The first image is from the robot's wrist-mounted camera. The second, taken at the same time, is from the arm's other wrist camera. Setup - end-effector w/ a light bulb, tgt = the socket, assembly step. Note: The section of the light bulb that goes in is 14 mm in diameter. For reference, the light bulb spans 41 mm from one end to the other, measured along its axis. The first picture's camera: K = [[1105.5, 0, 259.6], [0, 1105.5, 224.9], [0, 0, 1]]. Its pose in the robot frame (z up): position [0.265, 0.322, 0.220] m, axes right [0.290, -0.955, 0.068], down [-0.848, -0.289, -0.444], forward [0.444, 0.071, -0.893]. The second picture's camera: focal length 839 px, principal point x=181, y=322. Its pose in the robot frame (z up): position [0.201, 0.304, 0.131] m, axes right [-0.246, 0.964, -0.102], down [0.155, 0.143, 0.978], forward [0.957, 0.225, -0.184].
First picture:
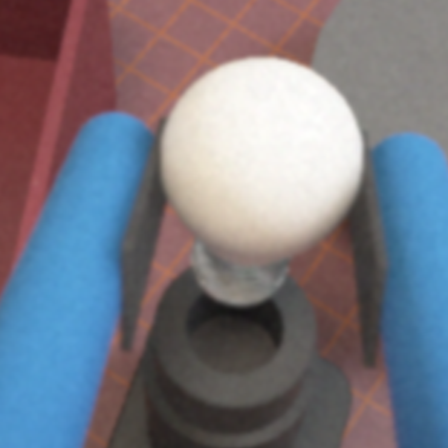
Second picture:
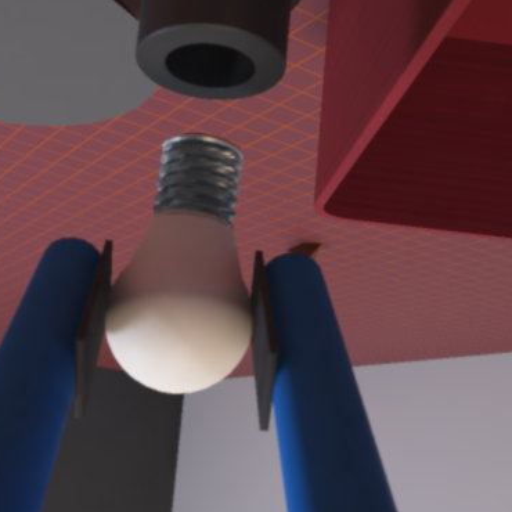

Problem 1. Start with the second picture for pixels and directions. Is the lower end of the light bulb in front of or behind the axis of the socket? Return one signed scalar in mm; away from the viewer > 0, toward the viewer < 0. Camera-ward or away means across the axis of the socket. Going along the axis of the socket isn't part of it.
5.3

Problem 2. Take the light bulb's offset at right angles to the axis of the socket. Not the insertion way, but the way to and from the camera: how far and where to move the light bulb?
5.3 mm closer to the camera

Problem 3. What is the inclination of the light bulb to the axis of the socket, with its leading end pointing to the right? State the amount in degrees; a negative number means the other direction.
2
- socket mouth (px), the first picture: x=235, y=327
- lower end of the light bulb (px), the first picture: x=239, y=261
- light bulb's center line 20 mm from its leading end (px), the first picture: x=253, y=196
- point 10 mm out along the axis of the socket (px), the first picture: x=238, y=302
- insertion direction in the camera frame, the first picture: [-0.07, 0.44, 0.89]
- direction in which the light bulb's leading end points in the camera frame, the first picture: [-0.11, 0.44, 0.89]
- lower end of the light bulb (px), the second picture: x=203, y=148
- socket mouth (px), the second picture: x=209, y=66
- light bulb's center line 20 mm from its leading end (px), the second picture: x=187, y=263
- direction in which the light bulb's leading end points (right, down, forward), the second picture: [0.14, -0.97, 0.18]
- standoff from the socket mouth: 12.1 mm
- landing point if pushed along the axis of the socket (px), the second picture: x=210, y=82
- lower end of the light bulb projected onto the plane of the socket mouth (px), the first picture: x=235, y=294

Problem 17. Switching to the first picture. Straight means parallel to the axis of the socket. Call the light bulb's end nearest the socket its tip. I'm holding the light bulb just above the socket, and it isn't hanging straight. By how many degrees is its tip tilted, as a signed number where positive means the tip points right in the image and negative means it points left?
-2°
